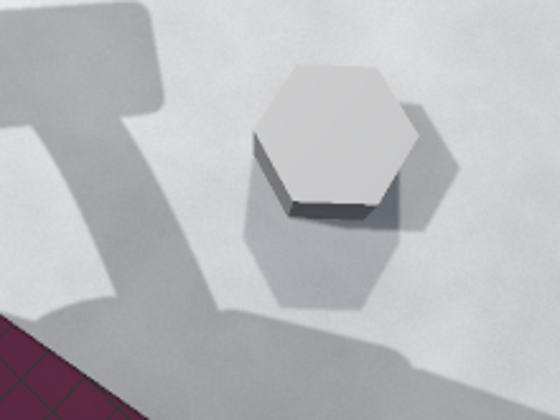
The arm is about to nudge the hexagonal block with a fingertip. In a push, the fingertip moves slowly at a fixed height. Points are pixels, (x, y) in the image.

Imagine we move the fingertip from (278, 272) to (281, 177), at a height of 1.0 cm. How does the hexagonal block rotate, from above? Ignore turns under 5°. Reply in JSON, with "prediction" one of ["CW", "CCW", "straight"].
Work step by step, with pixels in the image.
In the image, it goes mostly up.
The center of mass is at (331, 145).
The push's line passes left of the center of mass.
Pushing up, left of the center of mass, turns it clockwise.
Answer: {"prediction": "CW"}
